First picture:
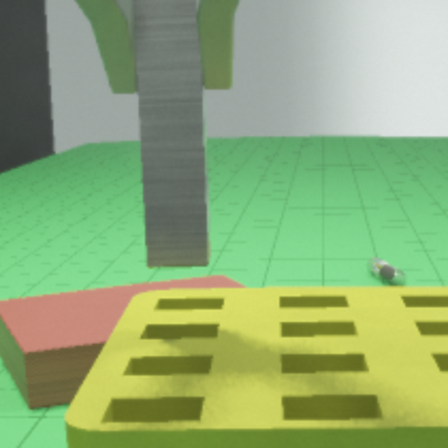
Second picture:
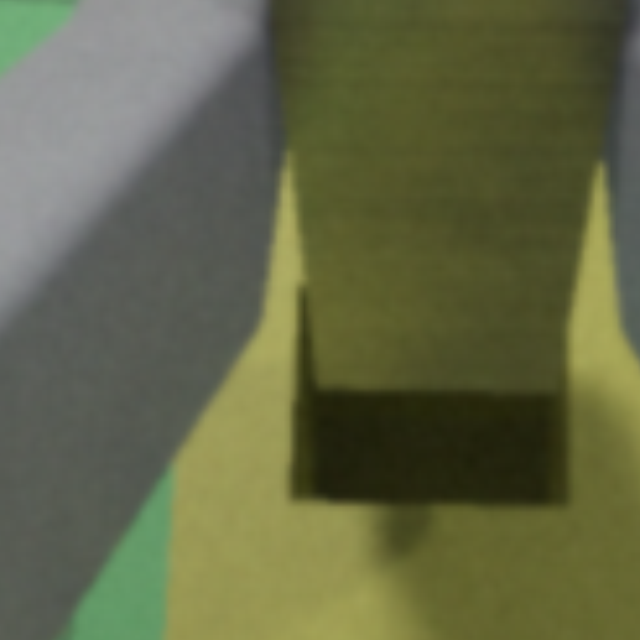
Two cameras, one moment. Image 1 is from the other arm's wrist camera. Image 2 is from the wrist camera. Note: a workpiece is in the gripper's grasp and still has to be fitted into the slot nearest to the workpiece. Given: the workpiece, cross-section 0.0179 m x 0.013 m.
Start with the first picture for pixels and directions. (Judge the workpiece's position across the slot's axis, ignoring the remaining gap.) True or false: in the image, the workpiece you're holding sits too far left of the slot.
False

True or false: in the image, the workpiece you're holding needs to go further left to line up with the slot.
True

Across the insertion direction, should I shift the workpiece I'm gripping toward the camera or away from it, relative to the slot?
I should shift it toward the camera.
